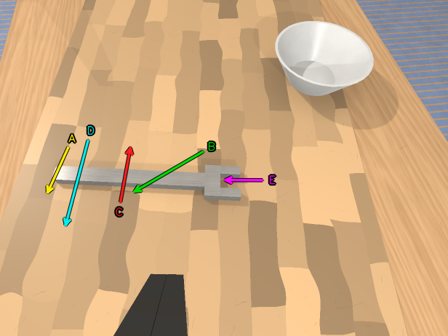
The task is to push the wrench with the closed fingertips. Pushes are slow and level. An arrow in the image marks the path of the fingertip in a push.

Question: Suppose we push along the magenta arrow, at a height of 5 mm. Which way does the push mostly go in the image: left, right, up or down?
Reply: left

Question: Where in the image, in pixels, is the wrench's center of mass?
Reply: [156, 179]

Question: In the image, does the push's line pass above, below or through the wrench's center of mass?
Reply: Through it

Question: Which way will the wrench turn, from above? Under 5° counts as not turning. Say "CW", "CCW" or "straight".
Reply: straight
